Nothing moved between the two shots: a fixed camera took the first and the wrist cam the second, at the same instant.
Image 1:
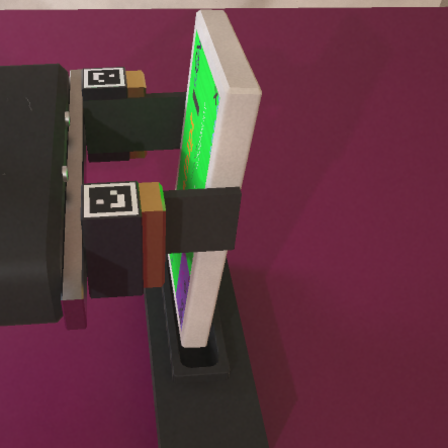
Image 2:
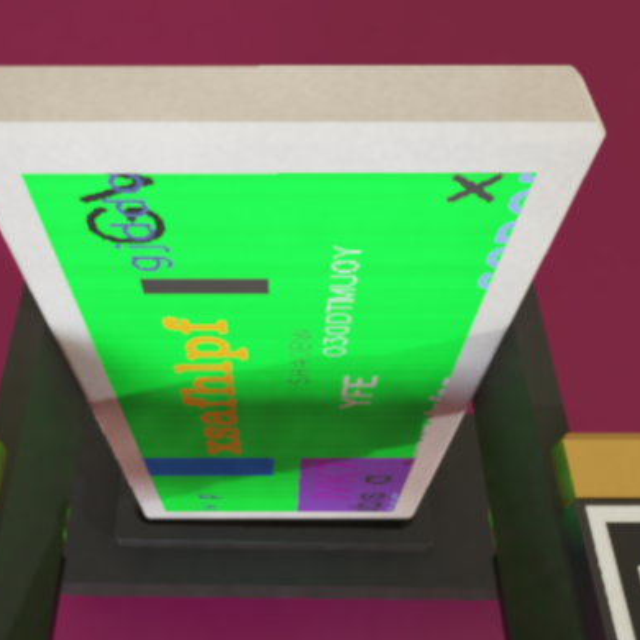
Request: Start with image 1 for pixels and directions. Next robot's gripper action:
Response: Tilt the held phone's back end 4° to the left and 6° toward the viewer, pivoting on its leading end. Shift the held phone 2.8 mm to the right. Then guide it straight in.
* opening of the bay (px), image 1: [191, 305]
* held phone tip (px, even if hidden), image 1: [185, 296]
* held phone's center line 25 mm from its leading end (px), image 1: [192, 254]
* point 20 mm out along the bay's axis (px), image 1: [193, 276]
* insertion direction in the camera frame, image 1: [0.02, 0.63, 0.78]
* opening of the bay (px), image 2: [276, 489]
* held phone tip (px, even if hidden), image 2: [279, 495]
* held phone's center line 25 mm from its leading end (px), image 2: [279, 451]
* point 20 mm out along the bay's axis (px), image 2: [285, 464]
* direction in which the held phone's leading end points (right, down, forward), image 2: [0.00, 0.61, 0.79]
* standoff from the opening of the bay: 6.4 mm
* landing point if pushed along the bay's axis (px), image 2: [276, 502]
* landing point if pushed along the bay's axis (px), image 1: [184, 305]
